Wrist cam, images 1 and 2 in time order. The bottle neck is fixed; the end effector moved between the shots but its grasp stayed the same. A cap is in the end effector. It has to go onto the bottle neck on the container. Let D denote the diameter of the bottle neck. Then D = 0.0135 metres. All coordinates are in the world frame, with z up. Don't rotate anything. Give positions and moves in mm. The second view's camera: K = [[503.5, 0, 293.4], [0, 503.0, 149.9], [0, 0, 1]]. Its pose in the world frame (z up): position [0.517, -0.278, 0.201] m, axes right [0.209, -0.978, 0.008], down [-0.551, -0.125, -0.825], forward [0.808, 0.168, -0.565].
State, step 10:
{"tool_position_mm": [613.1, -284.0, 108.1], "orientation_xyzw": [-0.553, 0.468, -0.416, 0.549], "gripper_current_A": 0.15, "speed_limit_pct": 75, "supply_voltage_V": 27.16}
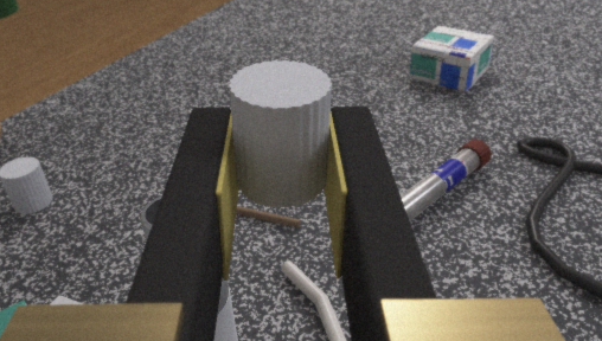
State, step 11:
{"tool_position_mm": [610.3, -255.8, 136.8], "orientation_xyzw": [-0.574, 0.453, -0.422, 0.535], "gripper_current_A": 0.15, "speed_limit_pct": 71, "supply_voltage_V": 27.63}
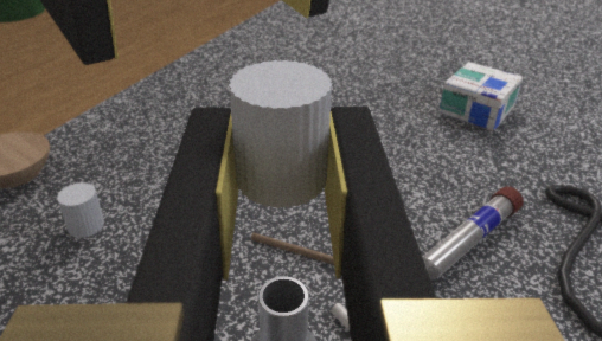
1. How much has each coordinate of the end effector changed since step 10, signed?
[-2.8, 28.2, 28.7]
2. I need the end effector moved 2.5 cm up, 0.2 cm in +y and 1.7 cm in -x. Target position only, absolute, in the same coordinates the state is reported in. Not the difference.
[593.3, -253.8, 161.8]
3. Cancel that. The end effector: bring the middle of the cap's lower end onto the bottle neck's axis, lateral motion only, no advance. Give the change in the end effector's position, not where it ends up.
[0.1, -0.3, 0.0]
